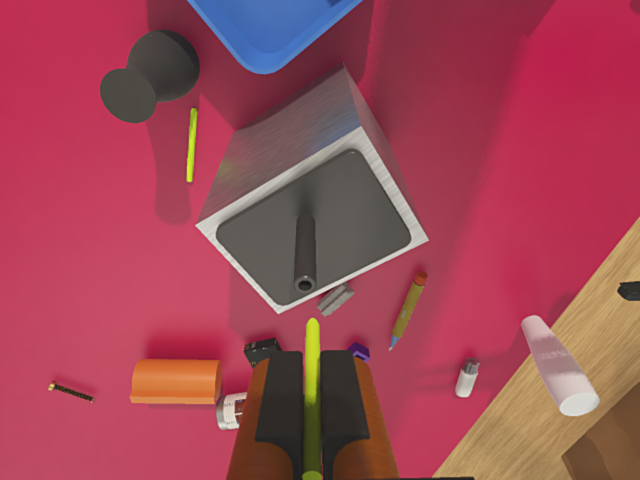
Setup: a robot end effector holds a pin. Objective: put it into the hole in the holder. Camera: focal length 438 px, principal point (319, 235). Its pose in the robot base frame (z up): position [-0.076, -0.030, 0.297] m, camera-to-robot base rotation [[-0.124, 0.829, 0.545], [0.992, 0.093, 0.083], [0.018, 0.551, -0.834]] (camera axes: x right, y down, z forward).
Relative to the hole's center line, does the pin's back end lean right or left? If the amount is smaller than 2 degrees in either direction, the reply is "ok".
ok
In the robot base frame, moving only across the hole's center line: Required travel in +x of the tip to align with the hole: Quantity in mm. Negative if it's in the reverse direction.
1
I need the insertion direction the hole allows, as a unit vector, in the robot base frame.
[0.00, 0.00, -1.00]
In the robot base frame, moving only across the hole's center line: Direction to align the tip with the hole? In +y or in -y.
-y
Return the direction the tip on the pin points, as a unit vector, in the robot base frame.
[0.11, 0.02, -0.99]
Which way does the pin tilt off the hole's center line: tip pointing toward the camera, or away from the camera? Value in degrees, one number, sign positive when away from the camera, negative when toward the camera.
6.4
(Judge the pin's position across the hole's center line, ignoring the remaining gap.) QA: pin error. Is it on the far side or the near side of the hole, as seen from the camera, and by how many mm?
Near side, 1 mm
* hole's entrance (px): (305, 285)
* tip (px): (312, 321)
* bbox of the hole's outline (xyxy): [298, 280, 311, 290]
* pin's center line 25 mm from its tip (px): (312, 376)
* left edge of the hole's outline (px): (298, 285)
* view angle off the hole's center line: 40.0 degrees
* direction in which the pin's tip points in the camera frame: [-0.01, -0.45, 0.89]
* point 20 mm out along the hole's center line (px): (304, 324)
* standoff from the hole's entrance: 19 mm
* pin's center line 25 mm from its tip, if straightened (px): (313, 383)
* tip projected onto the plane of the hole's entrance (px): (312, 284)
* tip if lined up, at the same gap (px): (304, 322)
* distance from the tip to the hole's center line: 3 mm
